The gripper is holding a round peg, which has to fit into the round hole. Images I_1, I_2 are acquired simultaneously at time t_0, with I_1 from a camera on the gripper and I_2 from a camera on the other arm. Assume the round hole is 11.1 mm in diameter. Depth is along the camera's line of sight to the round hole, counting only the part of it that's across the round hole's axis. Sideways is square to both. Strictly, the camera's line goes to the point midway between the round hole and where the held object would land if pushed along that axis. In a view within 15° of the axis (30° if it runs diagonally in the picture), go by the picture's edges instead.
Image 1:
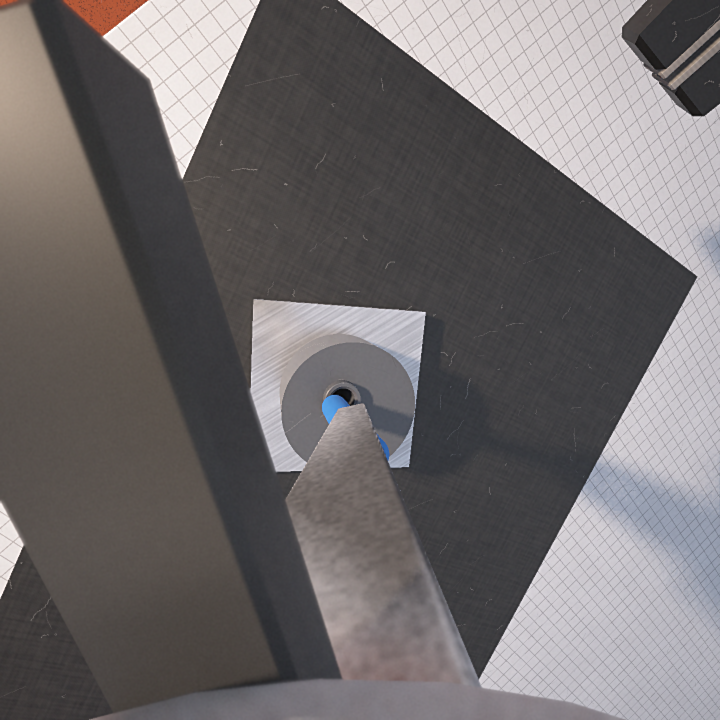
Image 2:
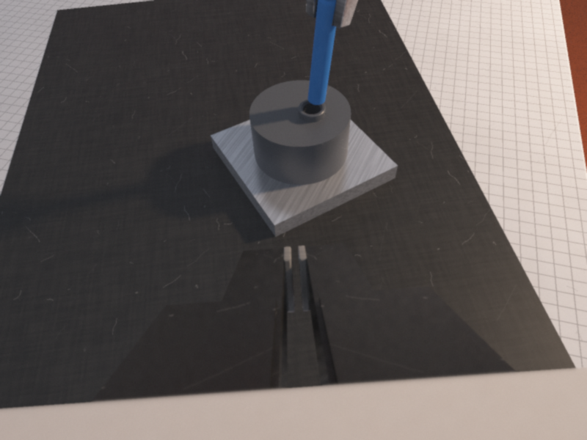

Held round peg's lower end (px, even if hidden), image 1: (333, 406)
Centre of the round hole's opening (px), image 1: (343, 400)
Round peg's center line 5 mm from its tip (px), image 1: (335, 408)
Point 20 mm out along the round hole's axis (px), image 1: (352, 415)
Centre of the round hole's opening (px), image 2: (311, 107)
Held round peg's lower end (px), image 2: (316, 100)
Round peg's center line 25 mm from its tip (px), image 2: (320, 67)
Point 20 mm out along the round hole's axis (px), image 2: (311, 80)
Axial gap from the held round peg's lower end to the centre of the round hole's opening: 0.0022 m
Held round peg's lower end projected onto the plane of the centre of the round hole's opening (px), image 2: (316, 103)
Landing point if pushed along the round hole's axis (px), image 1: (333, 405)

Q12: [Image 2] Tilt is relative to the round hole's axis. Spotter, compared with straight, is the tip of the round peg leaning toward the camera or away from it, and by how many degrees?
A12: Away from the camera, 4.5°

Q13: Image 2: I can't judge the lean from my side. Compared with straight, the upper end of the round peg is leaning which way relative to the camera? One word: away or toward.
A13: toward

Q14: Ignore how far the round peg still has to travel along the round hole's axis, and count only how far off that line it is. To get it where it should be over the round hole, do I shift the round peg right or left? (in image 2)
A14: left

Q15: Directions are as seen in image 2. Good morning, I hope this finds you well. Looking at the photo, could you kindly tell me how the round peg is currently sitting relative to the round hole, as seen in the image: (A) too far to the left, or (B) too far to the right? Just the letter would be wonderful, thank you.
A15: B

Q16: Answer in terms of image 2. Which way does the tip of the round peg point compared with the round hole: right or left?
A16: Left

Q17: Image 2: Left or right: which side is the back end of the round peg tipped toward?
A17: Right

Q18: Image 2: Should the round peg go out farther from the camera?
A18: No

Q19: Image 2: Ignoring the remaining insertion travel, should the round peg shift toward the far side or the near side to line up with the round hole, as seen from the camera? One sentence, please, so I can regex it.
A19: It should shift toward the near side.

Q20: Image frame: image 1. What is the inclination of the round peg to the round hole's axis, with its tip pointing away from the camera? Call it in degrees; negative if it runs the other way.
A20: 6.2

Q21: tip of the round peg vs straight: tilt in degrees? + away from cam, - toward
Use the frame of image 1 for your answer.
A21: +6.2°
